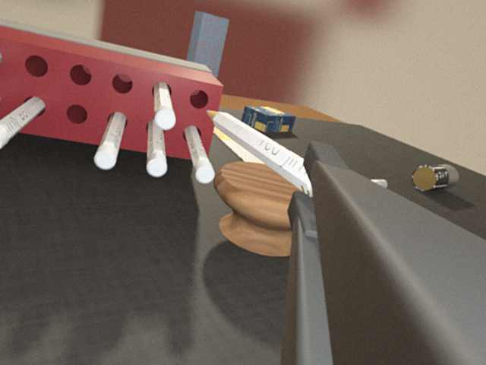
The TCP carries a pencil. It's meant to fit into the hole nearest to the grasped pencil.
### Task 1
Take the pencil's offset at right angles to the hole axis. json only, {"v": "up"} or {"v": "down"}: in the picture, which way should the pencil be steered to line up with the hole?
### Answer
{"v": "down"}
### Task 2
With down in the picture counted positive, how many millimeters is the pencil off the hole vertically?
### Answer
-1.2 mm
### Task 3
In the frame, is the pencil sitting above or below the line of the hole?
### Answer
Above
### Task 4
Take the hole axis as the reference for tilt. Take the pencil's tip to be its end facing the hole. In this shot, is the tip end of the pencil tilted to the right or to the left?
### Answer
It's tilted to the left.
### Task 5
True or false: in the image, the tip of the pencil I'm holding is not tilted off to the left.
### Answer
False
